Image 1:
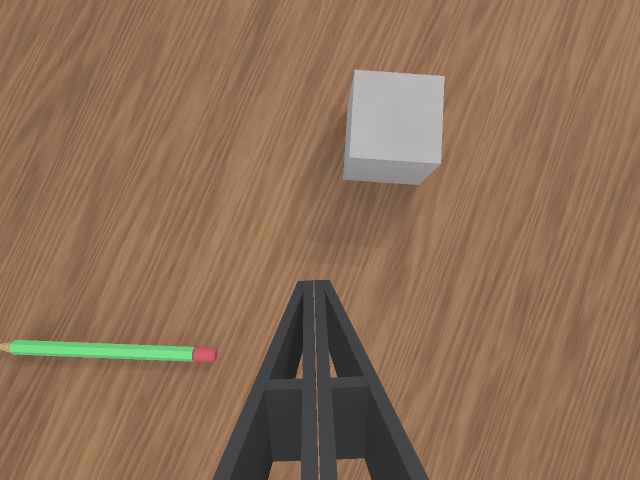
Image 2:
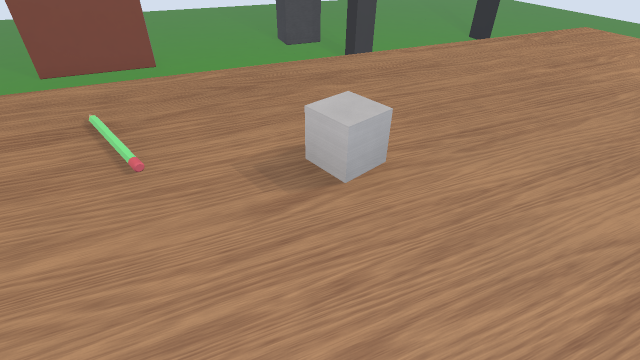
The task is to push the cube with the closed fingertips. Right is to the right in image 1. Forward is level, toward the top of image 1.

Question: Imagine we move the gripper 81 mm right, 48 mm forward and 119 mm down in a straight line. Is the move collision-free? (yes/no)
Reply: yes
